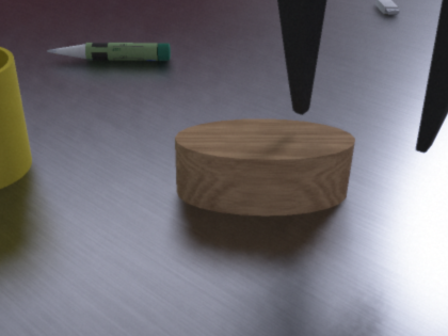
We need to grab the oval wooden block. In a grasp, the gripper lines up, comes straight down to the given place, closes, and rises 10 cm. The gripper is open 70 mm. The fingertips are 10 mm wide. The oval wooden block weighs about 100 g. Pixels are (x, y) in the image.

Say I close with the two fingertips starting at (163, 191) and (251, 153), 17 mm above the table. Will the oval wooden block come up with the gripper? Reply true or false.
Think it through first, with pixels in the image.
Way in: a finger hits the oval wooden block at (254, 119).
Answer: false
